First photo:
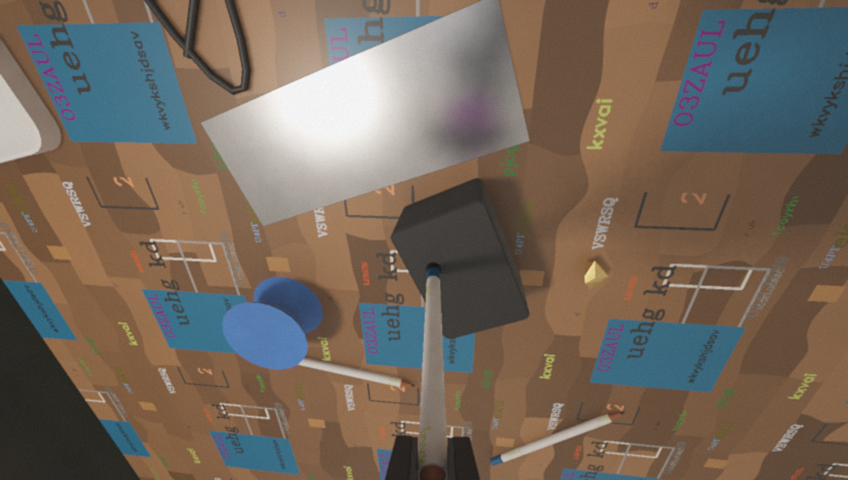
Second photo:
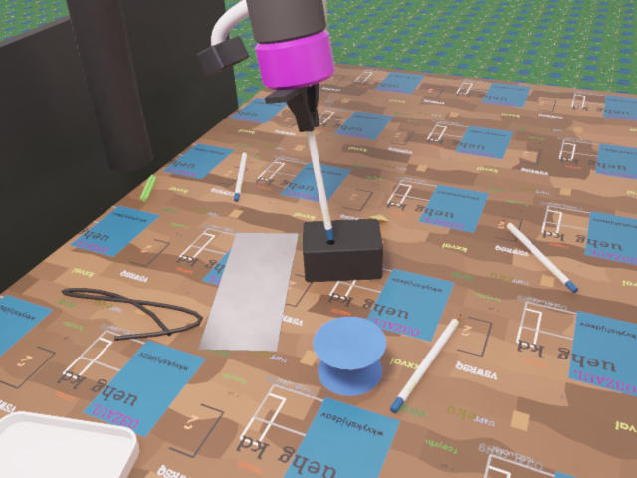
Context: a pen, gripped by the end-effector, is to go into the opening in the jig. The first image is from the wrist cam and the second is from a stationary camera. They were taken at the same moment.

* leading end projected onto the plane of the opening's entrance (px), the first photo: (433, 269)
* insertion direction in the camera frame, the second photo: [0.05, 0.81, 0.59]
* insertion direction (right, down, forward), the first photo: [0.11, -0.46, 0.88]
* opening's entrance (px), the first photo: (433, 269)
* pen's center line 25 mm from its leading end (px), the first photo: (433, 290)
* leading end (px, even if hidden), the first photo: (433, 272)
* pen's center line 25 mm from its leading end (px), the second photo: (326, 218)
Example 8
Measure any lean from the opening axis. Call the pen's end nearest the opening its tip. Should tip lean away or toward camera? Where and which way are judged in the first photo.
toward
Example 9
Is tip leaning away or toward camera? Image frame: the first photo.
away
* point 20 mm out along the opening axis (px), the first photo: (430, 288)
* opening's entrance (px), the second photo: (331, 242)
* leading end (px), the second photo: (330, 239)
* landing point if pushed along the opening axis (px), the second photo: (331, 242)
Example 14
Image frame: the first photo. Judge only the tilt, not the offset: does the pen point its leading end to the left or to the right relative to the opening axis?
left
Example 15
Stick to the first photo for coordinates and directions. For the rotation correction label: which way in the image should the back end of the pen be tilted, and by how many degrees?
Left, 4°
